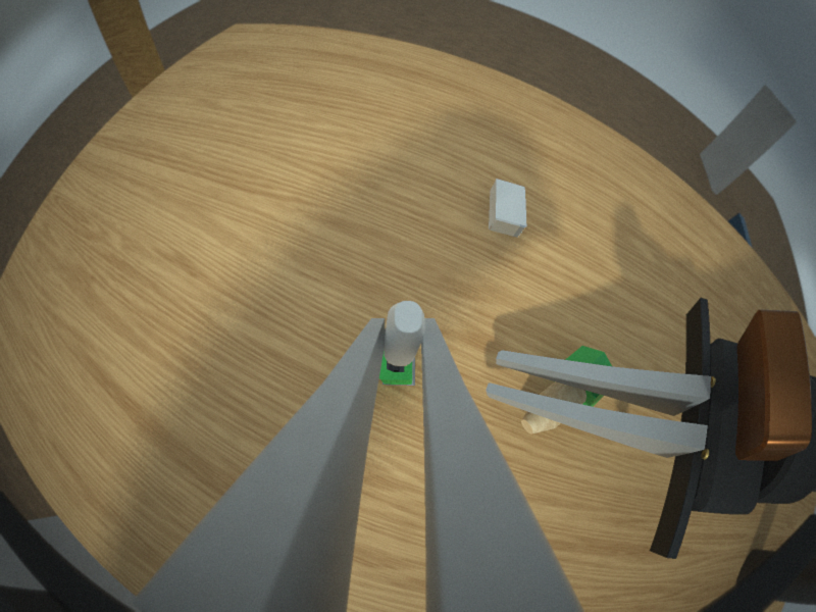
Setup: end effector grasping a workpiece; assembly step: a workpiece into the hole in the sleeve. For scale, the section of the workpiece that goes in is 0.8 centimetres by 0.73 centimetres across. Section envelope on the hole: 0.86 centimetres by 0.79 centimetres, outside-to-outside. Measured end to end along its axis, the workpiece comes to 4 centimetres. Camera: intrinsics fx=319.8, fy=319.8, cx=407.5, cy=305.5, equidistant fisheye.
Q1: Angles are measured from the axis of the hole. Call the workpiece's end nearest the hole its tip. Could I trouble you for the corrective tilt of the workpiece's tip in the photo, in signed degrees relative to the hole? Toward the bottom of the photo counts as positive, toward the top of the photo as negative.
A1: -6°
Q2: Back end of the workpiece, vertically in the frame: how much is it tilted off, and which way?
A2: 6°, up
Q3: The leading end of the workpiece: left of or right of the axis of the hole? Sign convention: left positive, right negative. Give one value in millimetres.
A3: -1.4
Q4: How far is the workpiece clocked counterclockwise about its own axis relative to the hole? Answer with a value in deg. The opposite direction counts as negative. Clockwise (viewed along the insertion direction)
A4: 0
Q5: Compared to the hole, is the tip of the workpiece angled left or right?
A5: Left.
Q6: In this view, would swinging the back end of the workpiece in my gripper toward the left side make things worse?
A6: No
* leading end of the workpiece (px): (396, 356)
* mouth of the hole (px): (395, 362)
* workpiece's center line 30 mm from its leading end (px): (404, 329)
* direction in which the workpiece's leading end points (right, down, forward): [-0.11, 0.43, 0.90]
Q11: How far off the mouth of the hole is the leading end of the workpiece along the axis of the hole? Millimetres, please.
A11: Can't tell exactly from nearly end-on: about 6 to 21 mm. A look from the side would settle it.
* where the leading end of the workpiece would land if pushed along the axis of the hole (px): (398, 362)
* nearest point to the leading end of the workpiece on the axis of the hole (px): (393, 356)
